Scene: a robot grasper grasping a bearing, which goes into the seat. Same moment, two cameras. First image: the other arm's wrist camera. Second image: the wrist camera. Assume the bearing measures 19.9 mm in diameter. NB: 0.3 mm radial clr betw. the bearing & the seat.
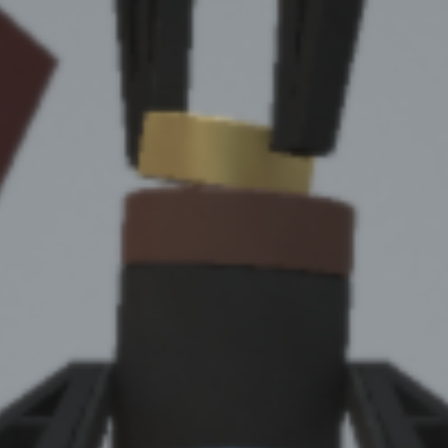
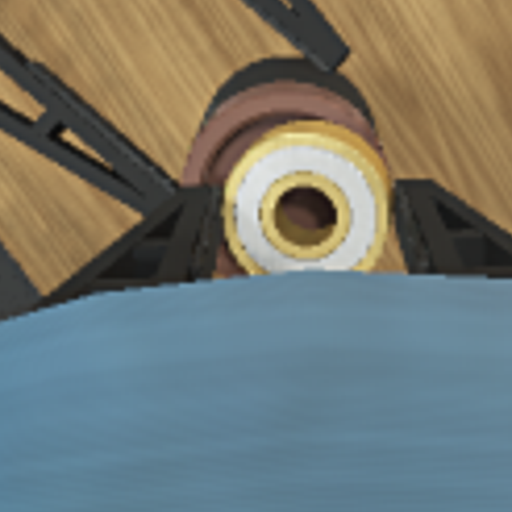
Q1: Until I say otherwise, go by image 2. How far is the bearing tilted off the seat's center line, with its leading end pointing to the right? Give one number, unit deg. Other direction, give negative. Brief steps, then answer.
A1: Leading end at (312, 200)
10 mm back along its center line: (301, 223)
If it were straight, that would be at (313, 222)
The difference has a component of 11.3 px to the left
At about 8.78 px/mm, that's 11.3 / 8.78 = 1.3 mm
Its tail end leans asin(1.3 / 10) = 7° that way, so its leading end points to the right
=> +7
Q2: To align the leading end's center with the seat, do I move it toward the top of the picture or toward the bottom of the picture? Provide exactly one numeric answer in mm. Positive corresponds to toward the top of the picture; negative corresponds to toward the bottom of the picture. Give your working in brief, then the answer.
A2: Leading end at (312, 200), seat at (286, 197)
Gap along the axis ≈ 1.7 mm
Pushed straight in, it lands at (311, 197)
Its miss has a component of 0.4 px toward the top of the picture
Scale that way ≈ 7.89 px/mm
Offset = 0.4 / 7.89 = 0.1 mm
=> -0.1
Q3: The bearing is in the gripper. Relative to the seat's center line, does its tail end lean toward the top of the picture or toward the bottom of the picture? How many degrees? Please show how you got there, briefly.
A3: Leading end at (312, 200)
10 mm back along its center line: (301, 223)
If it were straight, that would be at (313, 222)
The difference has a component of 1.7 px toward the bottom of the picture
At about 8.47 px/mm, that's 1.7 / 8.47 = 0.2 mm
Its tail end leans asin(0.2 / 10) = 1° that way, so its leading end points toward the top of the picture
=> down, 1 degree
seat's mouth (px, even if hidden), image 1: (239, 202)
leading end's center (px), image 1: (222, 189)
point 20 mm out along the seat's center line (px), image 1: (249, 24)
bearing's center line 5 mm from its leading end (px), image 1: (229, 145)
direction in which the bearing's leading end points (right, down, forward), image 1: [-0.15, 0.98, 0.11]
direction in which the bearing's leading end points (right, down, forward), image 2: [0.12, -0.28, 0.95]
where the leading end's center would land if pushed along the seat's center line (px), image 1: (221, 203)
